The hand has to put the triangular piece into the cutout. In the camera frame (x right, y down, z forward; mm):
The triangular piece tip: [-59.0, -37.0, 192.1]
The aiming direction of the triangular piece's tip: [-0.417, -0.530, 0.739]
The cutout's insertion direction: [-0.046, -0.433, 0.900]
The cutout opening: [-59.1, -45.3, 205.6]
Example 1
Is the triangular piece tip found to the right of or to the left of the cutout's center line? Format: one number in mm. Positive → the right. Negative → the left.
-0.6
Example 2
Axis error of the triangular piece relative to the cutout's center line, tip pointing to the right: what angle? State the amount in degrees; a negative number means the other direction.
-22
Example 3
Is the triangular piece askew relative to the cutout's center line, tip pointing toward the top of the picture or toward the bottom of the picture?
Up
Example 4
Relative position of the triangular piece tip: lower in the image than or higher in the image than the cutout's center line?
Lower
